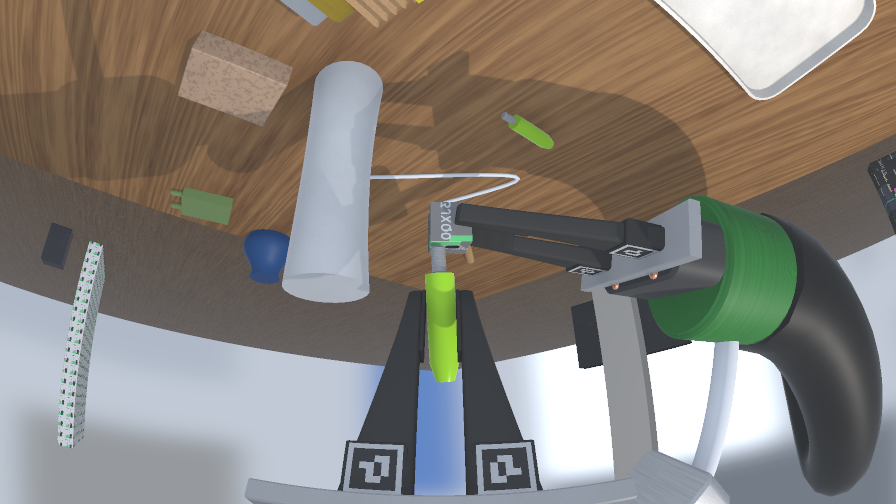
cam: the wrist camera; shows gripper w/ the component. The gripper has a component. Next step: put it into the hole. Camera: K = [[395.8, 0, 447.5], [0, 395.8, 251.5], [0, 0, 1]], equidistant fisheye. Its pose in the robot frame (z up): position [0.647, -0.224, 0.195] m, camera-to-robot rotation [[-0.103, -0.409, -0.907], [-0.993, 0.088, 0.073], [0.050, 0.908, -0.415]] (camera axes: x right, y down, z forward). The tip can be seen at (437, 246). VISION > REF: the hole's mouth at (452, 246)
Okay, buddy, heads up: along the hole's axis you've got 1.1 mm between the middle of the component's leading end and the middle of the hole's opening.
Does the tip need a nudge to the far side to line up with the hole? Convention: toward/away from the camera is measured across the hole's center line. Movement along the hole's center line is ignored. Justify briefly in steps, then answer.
Tip at (437, 246), hole at (452, 246)
Gap along the axis ≈ 1.1 mm
Pushed straight in, it lands at (437, 243)
Its miss has a component of 3.6 px to the near side
Scale that way ≈ 0.57 px/mm
Offset = 3.6 / 0.57 = 6.3 mm
Answer: yes
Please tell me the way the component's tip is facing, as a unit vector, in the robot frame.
[0.24, -0.02, -0.97]
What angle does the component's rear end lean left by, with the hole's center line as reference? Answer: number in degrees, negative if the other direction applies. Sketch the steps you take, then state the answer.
Tip at (437, 246)
50 mm back along its center line: (445, 376)
If it were straight, that would be at (438, 377)
The difference has a component of 6.3 px right
At about 2.67 px/mm, that's 6.3 / 2.67 = 2.4 mm
Its rear end leans asin(2.4 / 50) = 3° that way, so its tip points left
Answer: -3
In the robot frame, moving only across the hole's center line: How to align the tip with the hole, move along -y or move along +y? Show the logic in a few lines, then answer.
Move right ≈ 5.7 mm, along [-0.11, -0.99, 0.04]
Move to the far side ≈ 6.2 mm, along [-0.97, 0.09, -0.22]
y: 5.7 × -0.99 + 6.2 × 0.09 = -5.1 mm
Answer: -y
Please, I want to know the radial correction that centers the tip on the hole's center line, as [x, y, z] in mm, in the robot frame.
[-6.6, -5.1, -1.1]
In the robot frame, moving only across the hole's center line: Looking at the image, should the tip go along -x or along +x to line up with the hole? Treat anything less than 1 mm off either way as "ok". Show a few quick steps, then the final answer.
Move right ≈ 5.7 mm, along [-0.11, -0.99, 0.04]
Move to the far side ≈ 6.2 mm, along [-0.97, 0.09, -0.22]
x: 5.7 × -0.11 + 6.2 × -0.97 = -6.6 mm
Answer: -x
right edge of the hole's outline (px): (459, 246)
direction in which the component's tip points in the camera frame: [-0.06, -0.98, 0.18]
